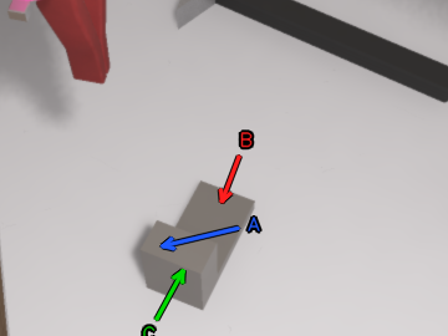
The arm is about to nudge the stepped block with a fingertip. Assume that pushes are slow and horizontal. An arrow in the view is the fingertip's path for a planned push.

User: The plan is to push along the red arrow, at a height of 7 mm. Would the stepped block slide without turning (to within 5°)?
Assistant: Yes
